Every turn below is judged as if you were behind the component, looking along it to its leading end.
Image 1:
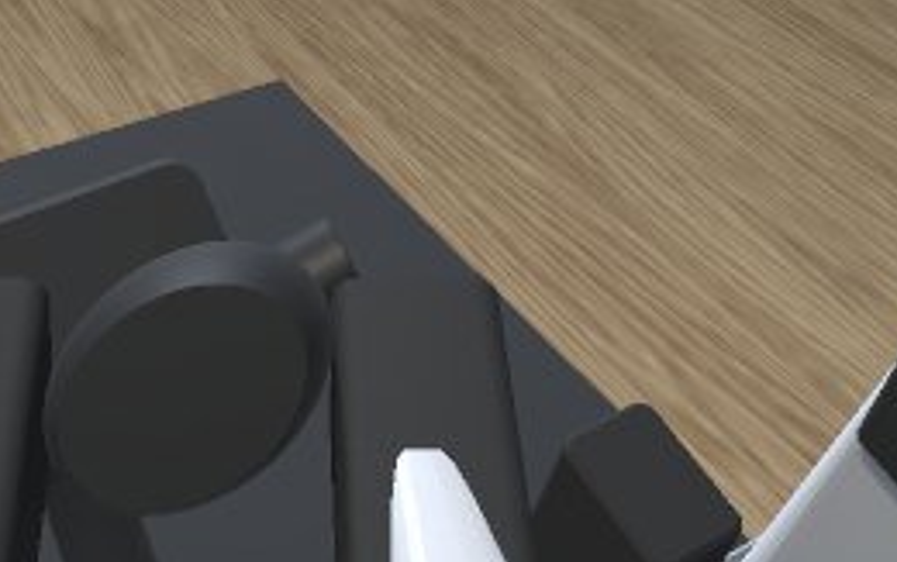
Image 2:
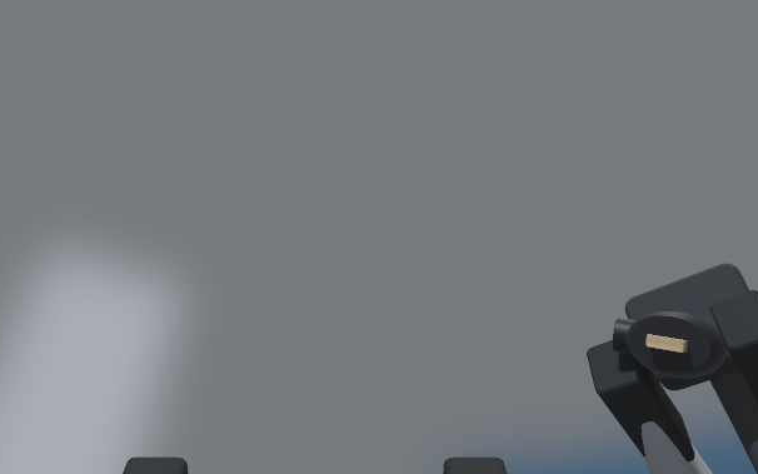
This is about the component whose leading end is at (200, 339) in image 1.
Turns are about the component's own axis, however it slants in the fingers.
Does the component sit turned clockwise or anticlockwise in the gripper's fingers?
Anticlockwise
